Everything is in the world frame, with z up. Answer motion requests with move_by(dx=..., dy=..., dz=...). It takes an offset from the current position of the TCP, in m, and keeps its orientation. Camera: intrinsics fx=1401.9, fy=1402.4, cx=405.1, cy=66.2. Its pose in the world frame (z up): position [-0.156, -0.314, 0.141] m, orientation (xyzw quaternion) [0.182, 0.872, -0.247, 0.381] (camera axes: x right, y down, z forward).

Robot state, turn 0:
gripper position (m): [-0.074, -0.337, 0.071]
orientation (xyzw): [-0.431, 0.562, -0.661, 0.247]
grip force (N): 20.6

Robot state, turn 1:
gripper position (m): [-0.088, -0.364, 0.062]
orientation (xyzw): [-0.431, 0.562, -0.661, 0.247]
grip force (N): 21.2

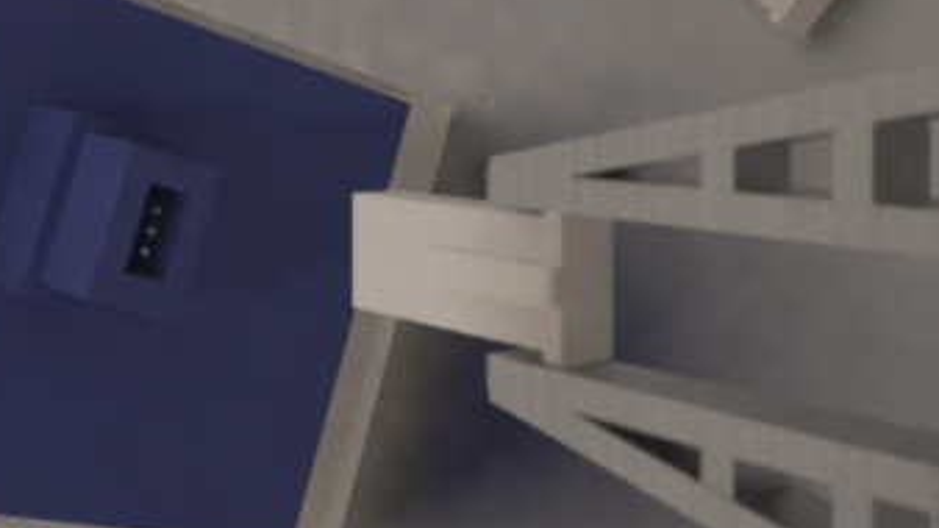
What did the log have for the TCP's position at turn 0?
[-0.074, -0.337, 0.071]
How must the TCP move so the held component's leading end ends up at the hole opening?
move_by(dx=0.036, dy=-0.020, dz=0.000)
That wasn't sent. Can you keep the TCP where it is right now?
move_by(dx=0.000, dy=0.000, dz=0.000)
